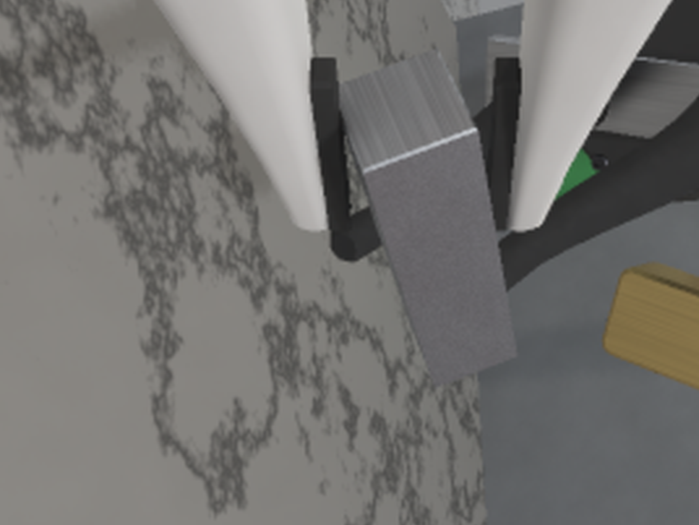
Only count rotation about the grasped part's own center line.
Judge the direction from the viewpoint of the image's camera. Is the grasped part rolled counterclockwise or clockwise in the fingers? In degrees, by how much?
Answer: counterclockwise, 19 degrees
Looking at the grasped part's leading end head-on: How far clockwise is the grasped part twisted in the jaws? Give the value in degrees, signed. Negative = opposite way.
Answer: 19
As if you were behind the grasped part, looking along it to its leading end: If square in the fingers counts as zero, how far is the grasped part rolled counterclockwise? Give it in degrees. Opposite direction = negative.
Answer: 19
